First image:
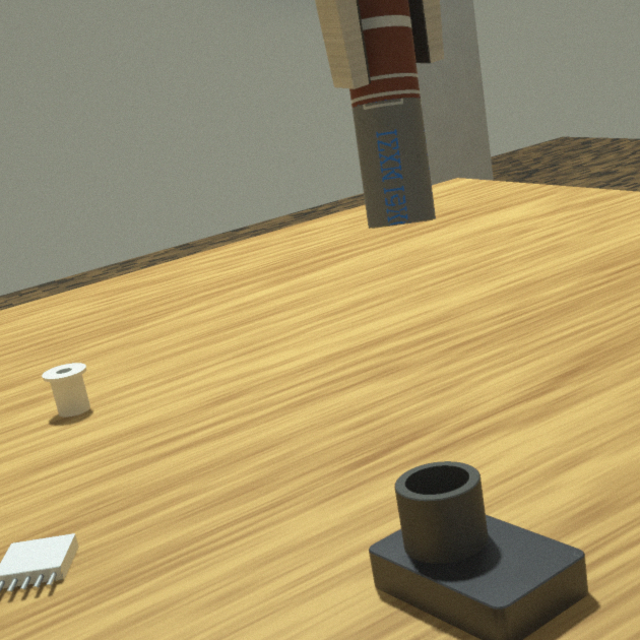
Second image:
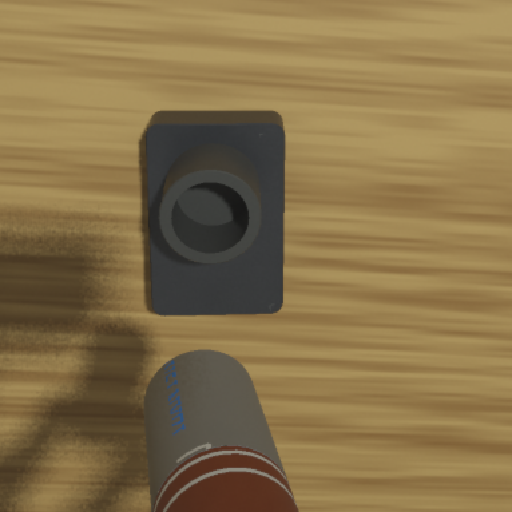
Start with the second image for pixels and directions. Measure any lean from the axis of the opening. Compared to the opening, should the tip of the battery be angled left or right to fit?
Right.

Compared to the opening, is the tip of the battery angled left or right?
Left.

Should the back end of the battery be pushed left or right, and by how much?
Left, 7°

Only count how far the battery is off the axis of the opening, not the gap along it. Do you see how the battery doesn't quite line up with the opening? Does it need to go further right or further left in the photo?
It needs to go further left.

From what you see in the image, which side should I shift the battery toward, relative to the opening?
The left

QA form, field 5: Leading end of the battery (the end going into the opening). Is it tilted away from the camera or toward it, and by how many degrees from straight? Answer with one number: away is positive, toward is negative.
9°

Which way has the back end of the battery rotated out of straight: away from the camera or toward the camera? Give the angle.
Toward the camera, 9°
